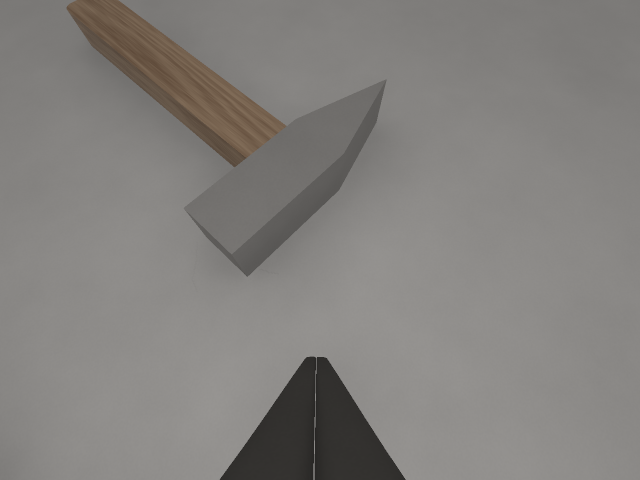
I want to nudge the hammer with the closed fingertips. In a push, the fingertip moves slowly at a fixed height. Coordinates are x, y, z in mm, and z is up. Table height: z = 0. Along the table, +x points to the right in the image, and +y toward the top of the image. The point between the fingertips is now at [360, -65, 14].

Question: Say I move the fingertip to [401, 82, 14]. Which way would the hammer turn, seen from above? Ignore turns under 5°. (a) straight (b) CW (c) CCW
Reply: a

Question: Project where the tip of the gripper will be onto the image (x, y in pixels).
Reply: [393, 74]

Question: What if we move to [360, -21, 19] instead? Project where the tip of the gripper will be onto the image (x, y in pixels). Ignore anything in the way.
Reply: [316, 243]

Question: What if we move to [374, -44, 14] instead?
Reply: [352, 304]

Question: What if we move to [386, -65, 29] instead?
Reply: [397, 359]

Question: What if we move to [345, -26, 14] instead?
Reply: [280, 259]

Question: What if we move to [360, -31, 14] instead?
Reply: [316, 271]
